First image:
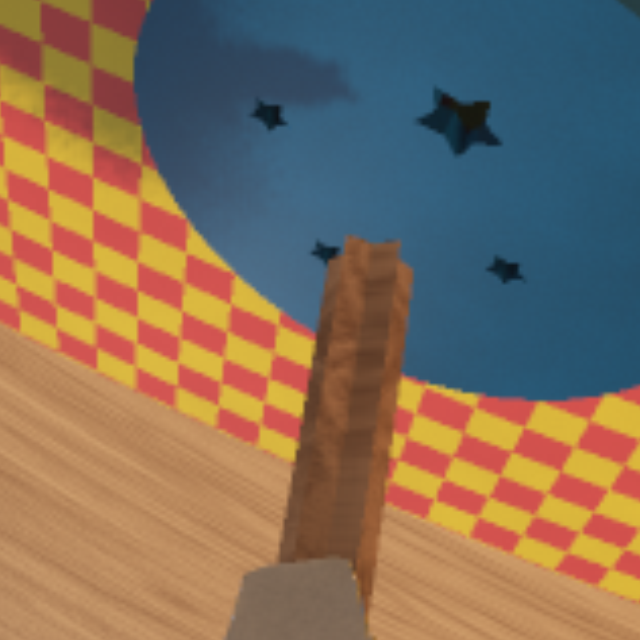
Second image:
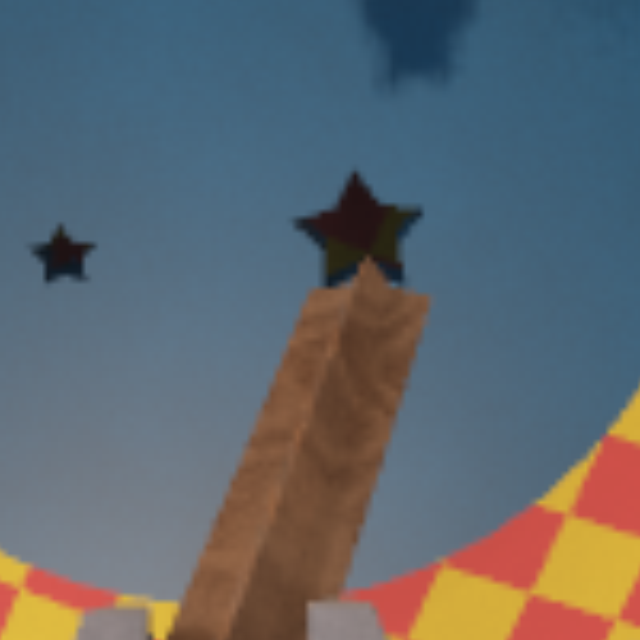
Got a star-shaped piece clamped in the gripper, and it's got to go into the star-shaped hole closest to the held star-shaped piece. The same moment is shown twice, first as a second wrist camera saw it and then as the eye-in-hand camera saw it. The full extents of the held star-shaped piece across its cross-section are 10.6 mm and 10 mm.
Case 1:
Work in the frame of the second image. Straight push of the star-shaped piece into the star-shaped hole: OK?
No. Swing the star-shaped piece's rear end 9 degrees right and 14 degrees towards the camera, pivoting on its tip. Turn it 4 degrees counterclockwise, as seen from its rear end. Shift the star-shaped piece 1.4 mm left and 1.8 mm away from the camera. Then push it straight in.
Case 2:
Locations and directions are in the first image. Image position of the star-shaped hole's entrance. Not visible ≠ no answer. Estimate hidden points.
(459, 123)
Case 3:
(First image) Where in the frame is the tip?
(372, 253)
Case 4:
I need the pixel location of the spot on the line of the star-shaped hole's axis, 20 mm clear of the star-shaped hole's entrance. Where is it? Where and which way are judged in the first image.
(407, 226)
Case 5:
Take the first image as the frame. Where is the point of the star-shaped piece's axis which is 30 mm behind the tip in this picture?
(339, 475)
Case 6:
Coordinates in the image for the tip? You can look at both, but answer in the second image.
(372, 306)
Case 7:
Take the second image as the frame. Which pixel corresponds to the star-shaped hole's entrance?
(360, 236)
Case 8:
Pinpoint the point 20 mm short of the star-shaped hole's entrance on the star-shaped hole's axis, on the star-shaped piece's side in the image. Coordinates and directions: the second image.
(356, 301)
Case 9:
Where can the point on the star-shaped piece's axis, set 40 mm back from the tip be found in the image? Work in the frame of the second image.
(268, 602)
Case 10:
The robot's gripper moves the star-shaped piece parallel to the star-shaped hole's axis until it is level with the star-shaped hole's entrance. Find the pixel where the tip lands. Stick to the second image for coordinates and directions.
(375, 219)
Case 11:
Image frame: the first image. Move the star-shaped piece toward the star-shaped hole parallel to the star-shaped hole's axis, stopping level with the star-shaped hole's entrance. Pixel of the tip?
(445, 113)
